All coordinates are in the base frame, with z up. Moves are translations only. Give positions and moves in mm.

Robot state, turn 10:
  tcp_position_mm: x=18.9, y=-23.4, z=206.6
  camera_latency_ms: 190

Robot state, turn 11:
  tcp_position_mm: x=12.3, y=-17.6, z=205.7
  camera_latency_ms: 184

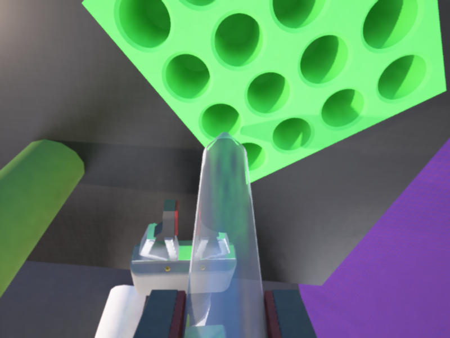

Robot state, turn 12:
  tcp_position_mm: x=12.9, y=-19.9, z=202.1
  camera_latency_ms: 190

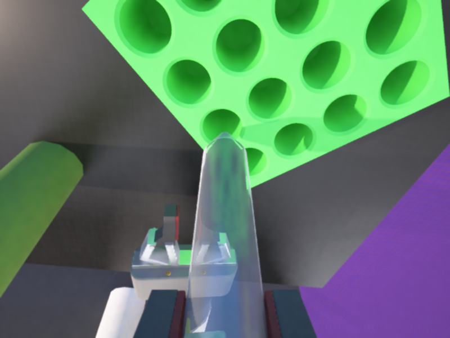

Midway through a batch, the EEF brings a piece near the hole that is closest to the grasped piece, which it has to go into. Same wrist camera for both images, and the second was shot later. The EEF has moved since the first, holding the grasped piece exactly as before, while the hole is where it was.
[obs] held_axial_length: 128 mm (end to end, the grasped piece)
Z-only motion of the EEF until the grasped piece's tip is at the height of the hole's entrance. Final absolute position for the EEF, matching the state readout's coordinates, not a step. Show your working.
Now at x=12.9, y=-19.9, z=202.1
Move by x=0.0, y=0.0, z=-4.3
x: 12.9 + 0.0 = 12.9
y: -19.9 + 0.0 = -19.9
z: 202.1 - 4.3 = 197.8
So: x=12.9, y=-19.9, z=197.8

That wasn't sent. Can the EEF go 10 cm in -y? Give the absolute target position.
x=12.9, y=-119.9, z=202.1

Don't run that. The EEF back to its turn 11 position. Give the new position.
x=12.3, y=-17.6, z=205.7
